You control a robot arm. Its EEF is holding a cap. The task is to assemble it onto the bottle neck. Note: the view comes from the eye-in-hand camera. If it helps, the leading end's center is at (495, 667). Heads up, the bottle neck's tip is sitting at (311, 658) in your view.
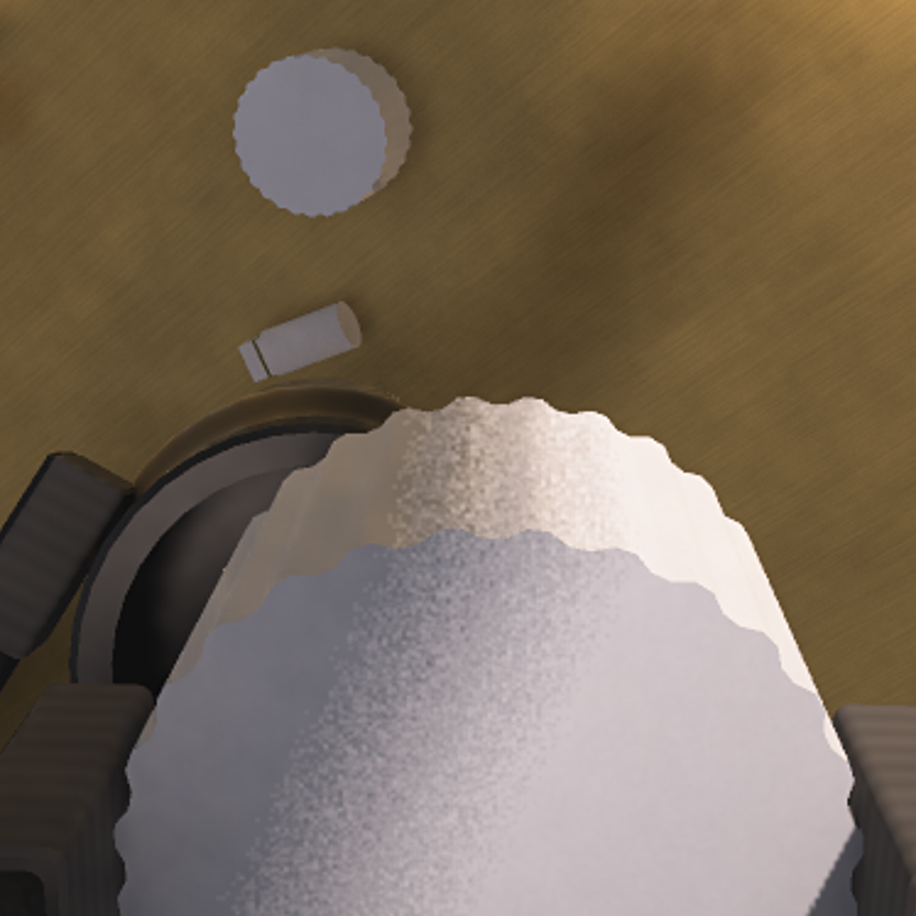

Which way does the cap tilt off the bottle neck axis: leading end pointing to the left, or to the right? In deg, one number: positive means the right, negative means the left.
8
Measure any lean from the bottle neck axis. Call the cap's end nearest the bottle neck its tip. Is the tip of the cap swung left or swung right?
It's swung right.
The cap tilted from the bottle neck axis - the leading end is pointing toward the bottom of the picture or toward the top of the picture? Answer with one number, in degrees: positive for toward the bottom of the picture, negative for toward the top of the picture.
-15
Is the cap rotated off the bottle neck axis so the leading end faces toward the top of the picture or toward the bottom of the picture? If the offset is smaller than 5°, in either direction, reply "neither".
up
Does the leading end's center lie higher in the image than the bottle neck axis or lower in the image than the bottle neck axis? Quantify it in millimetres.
higher, 1.3 mm
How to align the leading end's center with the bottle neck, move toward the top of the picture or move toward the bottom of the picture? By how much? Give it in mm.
down, 1.3 mm
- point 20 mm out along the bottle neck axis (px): (308, 708)
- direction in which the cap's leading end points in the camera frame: [0.00, -0.24, 0.97]
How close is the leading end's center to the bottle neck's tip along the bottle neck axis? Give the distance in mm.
Unclear from nearly end-on: roughly 6 to 21 mm. A side view would settle it.
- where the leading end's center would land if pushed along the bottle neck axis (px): (480, 640)
